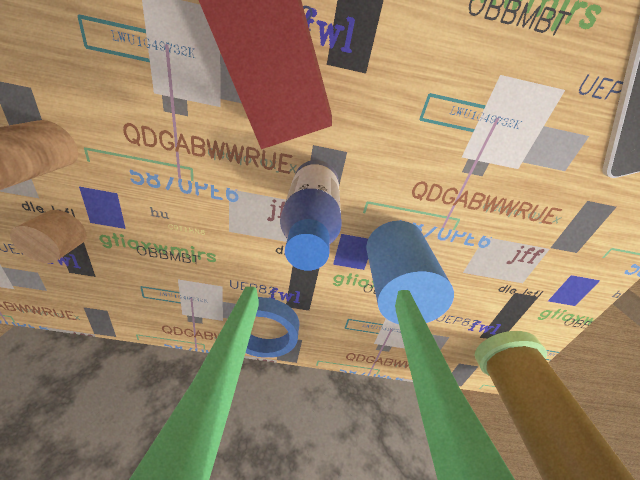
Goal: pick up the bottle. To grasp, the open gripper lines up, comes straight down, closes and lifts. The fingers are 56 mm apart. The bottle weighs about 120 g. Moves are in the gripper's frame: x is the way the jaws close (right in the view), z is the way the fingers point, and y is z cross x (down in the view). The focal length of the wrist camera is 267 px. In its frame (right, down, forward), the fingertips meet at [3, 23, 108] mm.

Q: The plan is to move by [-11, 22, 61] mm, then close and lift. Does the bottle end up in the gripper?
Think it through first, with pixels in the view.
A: Open fingertips: [266, 252] and [353, 254]
Their height above the table: 122 mm
Way in: clear.
The fingers overlap it by 3 mm from their tips.
Width at the pads: 27 mm
Once gripped, the pads press on it head-on.
Weight: about 120 g
Center of mass: [313, 204], 2 mm horizontally from the middle of where it's gripped
The pads can hold that.
Answer: Yes.
